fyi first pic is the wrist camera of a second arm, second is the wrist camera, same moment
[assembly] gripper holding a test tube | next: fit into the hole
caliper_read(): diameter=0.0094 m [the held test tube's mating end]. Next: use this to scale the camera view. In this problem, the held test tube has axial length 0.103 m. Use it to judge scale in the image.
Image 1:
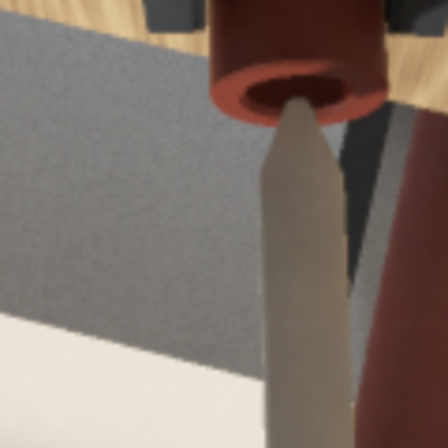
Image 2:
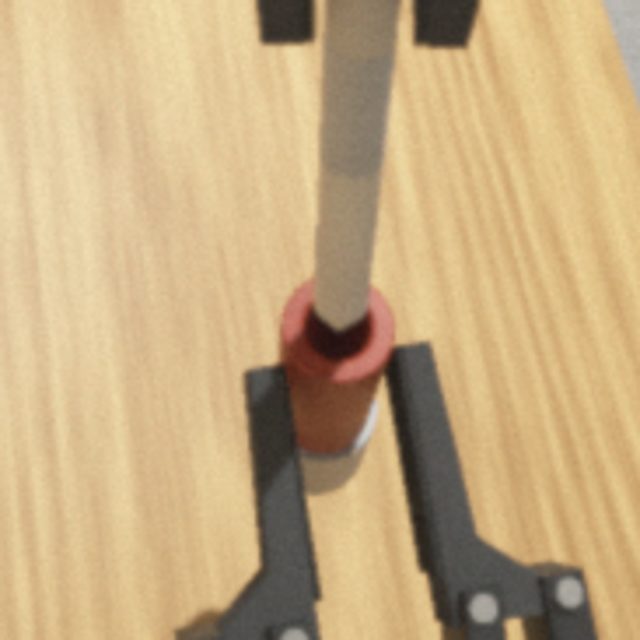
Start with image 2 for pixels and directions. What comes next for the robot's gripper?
Swing the test tube's rear end 4° right and 8° towards the camera, pivoting on its leading end. Then slide it straight in.
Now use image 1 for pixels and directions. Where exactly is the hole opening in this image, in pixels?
(299, 98)
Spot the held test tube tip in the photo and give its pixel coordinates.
(297, 101)
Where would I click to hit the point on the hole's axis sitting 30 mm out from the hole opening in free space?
(310, 373)
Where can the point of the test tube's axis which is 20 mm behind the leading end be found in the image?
(304, 284)
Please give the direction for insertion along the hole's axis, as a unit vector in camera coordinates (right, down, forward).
[-0.02, -0.92, 0.39]
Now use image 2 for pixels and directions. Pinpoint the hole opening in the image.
(338, 326)
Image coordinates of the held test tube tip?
(339, 323)
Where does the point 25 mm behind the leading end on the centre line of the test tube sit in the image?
(344, 247)
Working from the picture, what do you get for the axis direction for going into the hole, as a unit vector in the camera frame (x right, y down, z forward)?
[-0.02, 0.48, 0.88]
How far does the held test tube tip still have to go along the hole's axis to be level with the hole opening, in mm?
0 mm
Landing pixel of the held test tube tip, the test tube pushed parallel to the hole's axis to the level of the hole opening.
(339, 323)
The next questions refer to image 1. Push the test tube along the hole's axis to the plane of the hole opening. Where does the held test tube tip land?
(297, 99)
